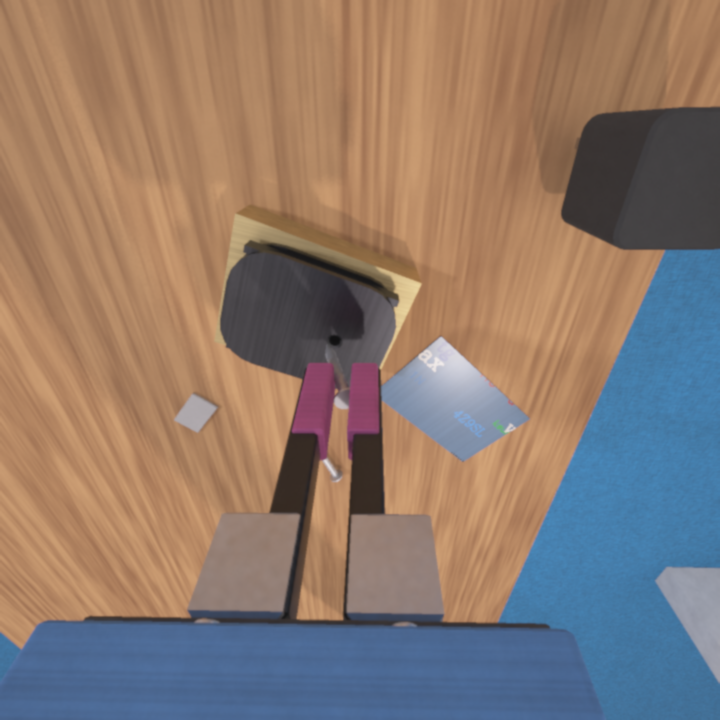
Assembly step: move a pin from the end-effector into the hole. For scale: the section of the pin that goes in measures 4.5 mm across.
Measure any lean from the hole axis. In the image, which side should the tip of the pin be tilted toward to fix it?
Right
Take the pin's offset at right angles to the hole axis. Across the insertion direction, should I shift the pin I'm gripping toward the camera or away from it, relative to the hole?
I should shift it toward the camera.
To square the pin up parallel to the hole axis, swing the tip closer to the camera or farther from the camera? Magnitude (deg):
4° farther
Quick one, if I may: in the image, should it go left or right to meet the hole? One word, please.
right
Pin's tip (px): [327, 344]
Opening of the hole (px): [334, 341]
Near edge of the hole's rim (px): [335, 336]
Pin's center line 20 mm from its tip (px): [337, 373]
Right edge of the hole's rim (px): [340, 343]
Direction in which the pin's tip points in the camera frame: [-0.29, -0.63, 0.72]
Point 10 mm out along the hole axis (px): [332, 353]
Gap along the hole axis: 0.18 cm
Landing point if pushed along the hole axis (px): [327, 342]
